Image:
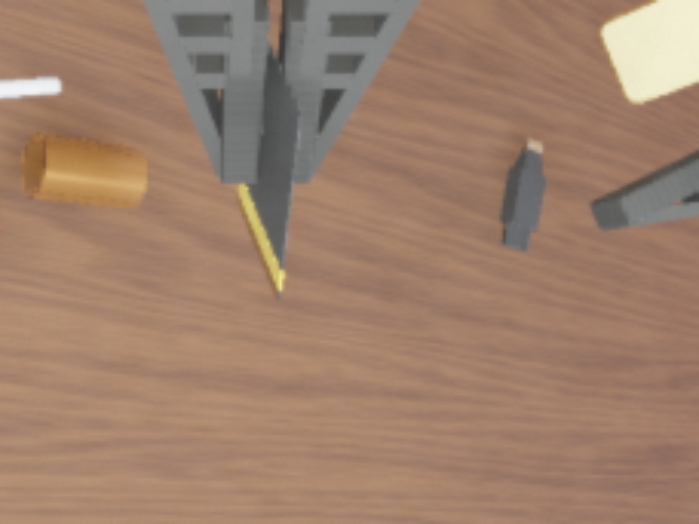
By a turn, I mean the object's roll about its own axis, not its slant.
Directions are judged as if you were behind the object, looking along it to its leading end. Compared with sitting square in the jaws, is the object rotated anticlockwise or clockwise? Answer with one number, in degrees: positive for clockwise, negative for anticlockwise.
-16.7
